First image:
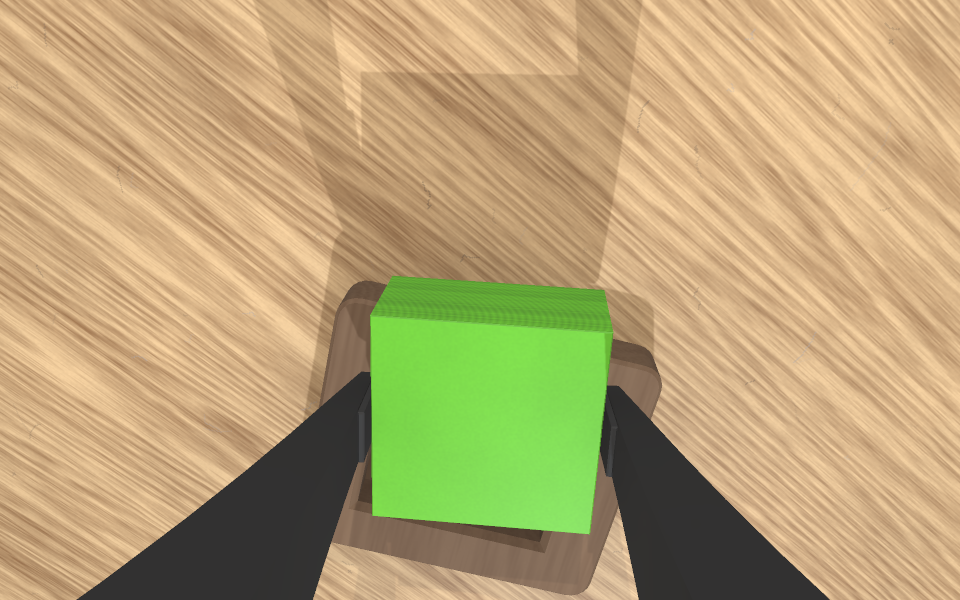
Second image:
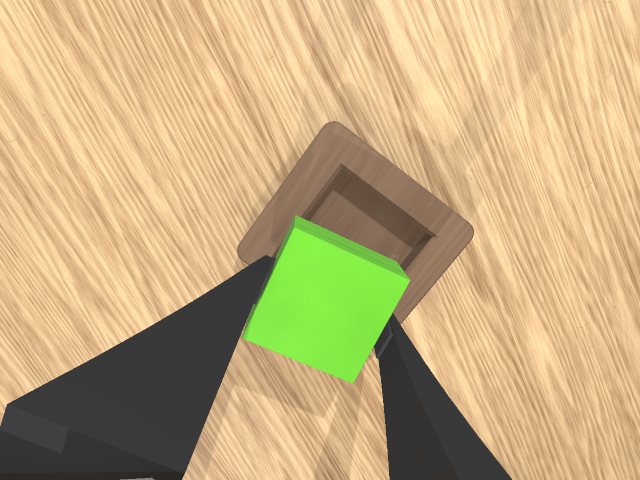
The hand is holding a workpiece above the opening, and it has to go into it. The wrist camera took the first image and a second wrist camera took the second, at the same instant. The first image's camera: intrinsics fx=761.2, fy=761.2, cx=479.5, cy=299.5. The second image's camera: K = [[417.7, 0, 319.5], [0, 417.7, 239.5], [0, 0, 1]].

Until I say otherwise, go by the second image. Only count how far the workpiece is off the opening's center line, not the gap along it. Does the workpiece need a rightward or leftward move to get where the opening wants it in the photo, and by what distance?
Rightward, 17 mm
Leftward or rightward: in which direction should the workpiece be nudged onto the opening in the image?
Rightward
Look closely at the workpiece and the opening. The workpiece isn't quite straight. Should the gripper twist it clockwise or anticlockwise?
clockwise
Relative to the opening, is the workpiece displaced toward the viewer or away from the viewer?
Away from the viewer
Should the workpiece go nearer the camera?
Yes
